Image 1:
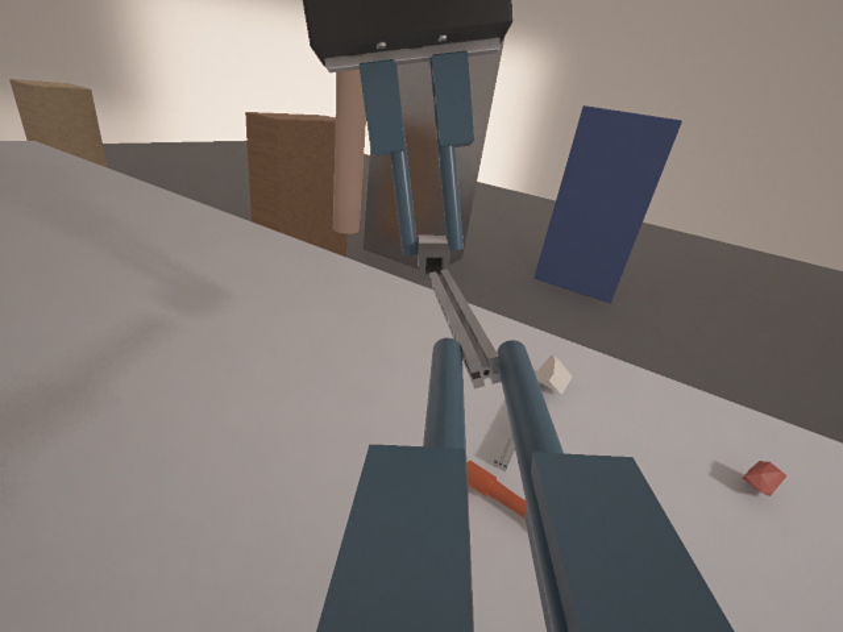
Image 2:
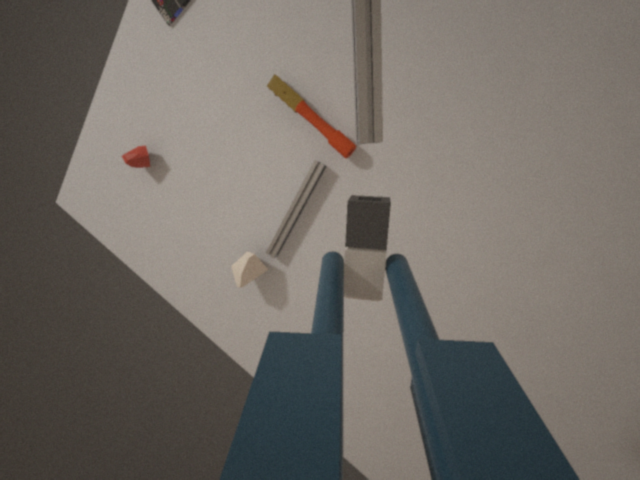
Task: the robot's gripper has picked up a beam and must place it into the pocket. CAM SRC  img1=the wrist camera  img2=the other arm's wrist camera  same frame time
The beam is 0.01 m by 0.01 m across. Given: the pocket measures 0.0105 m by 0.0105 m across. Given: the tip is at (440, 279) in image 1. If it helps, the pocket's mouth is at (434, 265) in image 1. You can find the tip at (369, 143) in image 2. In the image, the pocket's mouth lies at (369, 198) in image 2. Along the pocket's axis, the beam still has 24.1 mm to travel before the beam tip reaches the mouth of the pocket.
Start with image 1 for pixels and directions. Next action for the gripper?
Tilt the beam's back end 5° left, pivoting on its tip. Twist it 13° clockwise, as seen from its back end. Move the beam 1.8 mm left and 1.4 mm toward the camera. Then guide it straight in.
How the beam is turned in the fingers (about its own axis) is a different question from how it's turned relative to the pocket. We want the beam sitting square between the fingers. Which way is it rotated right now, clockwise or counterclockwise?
Right now it's rotated counterclockwise, by 13°.
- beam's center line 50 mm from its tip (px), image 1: (457, 314)
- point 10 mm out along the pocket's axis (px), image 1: (435, 270)
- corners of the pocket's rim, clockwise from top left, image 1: (425, 257), (443, 257), (442, 274), (425, 274)
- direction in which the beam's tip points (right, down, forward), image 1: [-0.12, -0.39, 0.91]
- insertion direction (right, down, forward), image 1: [-0.02, -0.38, 0.92]
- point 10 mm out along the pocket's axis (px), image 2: (371, 176)
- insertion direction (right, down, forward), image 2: [-0.03, 0.96, 0.28]
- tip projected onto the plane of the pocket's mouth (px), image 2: (365, 198)
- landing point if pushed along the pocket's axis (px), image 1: (437, 267)
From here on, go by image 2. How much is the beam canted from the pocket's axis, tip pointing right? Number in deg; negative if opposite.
+6
